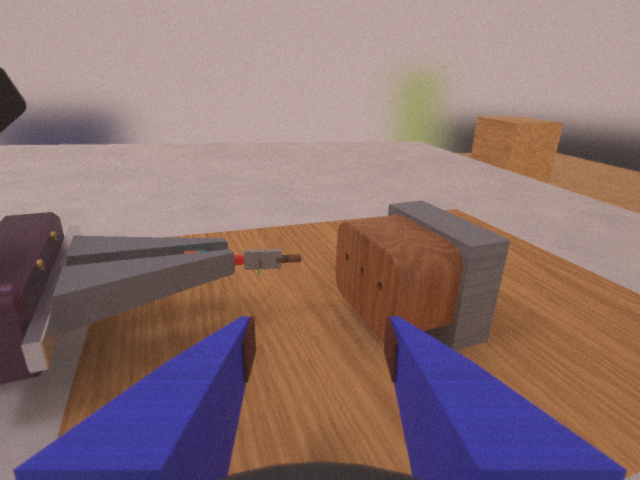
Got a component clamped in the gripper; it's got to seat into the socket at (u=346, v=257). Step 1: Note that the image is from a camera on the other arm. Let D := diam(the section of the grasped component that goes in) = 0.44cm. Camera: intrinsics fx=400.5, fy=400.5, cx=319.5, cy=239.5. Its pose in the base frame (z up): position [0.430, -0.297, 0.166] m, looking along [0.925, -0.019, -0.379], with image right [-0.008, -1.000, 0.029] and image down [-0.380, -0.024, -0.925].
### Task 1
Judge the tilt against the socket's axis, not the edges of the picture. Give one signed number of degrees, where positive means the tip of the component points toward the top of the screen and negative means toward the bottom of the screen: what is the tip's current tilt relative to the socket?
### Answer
-7

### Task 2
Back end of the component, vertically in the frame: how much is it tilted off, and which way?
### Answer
7°, up

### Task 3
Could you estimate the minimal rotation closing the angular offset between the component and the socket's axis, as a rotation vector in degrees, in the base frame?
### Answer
[-2, -1, 13]

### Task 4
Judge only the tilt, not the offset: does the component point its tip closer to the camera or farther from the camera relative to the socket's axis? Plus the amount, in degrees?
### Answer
closer, 11 degrees

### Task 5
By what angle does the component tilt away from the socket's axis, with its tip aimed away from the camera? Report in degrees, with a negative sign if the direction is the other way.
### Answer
-11

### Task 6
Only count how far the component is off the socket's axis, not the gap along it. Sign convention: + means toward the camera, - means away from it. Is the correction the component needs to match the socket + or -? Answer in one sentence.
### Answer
The correction is +.

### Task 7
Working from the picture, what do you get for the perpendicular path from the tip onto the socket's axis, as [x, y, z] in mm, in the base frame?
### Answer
[-7.8, -3.3, 0.2]

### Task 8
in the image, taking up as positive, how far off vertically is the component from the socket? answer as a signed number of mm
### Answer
+3.7 mm
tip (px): (300, 258)
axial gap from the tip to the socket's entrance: 24.3 mm
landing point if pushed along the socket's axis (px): (340, 252)
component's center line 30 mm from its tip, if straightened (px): (247, 266)
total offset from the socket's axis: 8.5 mm
